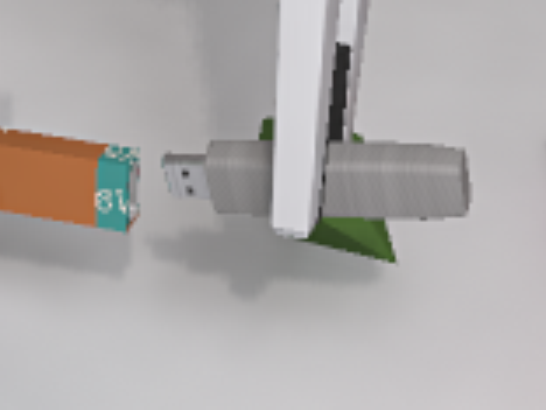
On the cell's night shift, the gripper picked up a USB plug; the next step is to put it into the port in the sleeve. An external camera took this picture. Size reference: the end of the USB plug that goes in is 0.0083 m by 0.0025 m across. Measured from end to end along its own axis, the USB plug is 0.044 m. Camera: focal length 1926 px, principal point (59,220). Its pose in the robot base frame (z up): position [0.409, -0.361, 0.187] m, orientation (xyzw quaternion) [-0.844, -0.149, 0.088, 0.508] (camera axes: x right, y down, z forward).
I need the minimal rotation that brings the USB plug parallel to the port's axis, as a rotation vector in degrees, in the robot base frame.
[0, 9, 0]
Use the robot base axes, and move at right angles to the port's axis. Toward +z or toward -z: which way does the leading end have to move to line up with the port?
-z
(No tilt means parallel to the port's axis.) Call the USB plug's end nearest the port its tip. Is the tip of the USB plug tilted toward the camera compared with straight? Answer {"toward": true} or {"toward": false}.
{"toward": false}
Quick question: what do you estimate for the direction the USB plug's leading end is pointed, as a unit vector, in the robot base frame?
[-0.99, 0.01, -0.15]
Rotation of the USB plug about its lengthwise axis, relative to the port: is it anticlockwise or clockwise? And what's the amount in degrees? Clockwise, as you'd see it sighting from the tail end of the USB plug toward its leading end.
Can't tell exactly from this view: probably between 3 degrees clockwise and 27 degrees anticlockwise. I'd look again from closer, or from another side.
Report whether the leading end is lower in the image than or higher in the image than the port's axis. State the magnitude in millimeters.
higher, 3 mm
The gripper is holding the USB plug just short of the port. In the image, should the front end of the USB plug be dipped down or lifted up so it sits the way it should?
up
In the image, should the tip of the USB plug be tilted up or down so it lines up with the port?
up
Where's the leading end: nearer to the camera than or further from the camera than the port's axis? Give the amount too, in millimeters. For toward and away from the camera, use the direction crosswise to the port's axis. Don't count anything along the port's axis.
nearer, 11 mm
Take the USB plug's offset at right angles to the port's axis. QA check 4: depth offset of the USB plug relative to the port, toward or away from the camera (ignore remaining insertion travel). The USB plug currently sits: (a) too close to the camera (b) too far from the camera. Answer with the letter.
a
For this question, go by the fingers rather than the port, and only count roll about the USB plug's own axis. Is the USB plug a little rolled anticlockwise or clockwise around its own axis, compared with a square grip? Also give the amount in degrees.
Unclear from this view: somewhere between 3 degrees anticlockwise and 33 degrees anticlockwise. A closer look or another angle would help.
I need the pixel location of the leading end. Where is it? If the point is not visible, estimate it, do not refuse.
(168,175)
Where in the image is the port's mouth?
(133,191)
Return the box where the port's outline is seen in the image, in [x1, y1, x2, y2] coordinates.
[129, 164, 136, 217]
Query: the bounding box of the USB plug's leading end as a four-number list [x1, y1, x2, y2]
[162, 153, 175, 198]
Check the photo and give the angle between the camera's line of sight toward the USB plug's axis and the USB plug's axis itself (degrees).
71 degrees
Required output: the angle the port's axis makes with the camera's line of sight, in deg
75 degrees
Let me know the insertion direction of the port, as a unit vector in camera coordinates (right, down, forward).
[-0.94, -0.16, 0.30]
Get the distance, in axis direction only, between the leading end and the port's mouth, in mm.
8 mm
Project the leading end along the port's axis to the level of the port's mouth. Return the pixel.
(117,167)
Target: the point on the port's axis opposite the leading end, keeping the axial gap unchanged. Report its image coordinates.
(183,199)
